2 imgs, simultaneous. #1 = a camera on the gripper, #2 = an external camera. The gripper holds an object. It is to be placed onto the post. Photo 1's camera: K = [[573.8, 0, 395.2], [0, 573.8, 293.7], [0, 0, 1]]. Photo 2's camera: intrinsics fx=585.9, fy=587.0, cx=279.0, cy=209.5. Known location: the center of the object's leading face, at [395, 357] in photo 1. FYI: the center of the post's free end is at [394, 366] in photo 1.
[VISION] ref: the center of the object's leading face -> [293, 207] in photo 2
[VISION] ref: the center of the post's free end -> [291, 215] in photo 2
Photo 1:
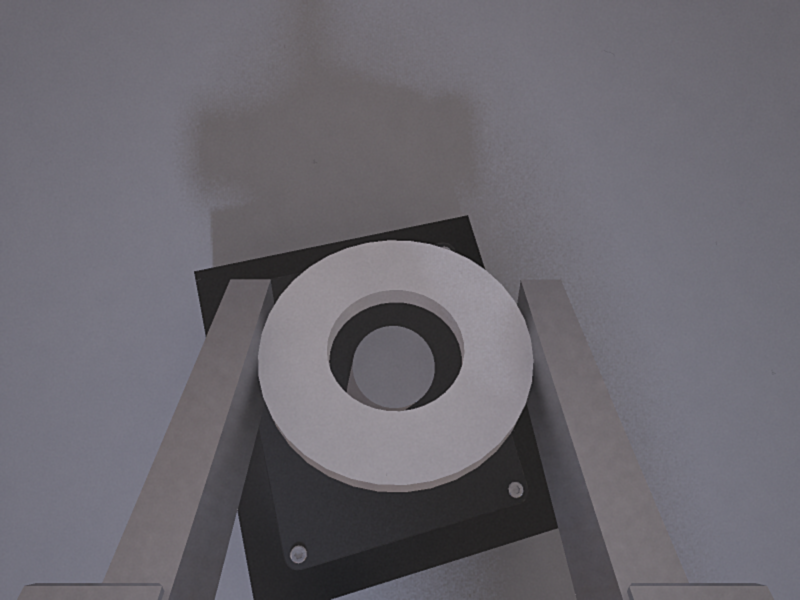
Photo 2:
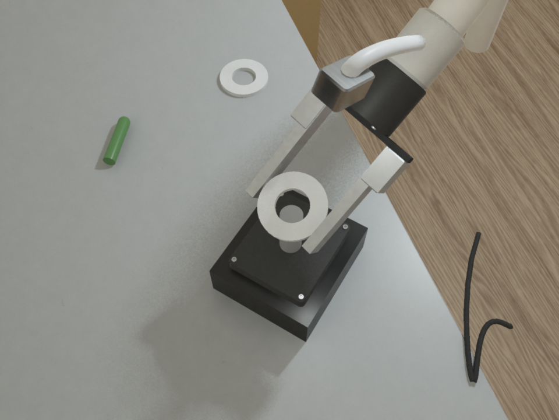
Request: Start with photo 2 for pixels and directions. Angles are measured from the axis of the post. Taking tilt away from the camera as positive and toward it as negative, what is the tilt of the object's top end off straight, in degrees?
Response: -17.0°

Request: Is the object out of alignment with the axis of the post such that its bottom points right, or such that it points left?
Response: Right

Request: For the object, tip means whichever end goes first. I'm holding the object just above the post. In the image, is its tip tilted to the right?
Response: Yes

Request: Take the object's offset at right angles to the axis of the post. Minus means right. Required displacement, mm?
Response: 1.2 mm

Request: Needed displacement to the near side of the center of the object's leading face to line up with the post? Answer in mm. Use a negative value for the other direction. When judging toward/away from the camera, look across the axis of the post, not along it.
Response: -0.6

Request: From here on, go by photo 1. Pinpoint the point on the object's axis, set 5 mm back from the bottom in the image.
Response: [395, 348]

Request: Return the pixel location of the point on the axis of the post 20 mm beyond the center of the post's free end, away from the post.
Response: [402, 353]

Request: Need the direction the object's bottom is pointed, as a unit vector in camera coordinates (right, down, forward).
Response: [0.00, 0.56, 0.83]

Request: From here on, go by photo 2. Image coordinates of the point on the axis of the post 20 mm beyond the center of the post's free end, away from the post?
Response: [291, 204]

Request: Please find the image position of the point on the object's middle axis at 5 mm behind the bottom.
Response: [292, 205]

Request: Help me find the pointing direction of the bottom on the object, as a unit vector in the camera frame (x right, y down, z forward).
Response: [0.14, 0.26, 0.96]

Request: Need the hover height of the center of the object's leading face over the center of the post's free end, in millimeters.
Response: 16.4

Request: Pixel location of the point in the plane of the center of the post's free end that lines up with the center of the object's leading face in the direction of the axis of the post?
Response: [292, 215]

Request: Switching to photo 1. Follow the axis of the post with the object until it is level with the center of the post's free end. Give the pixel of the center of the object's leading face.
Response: [389, 367]
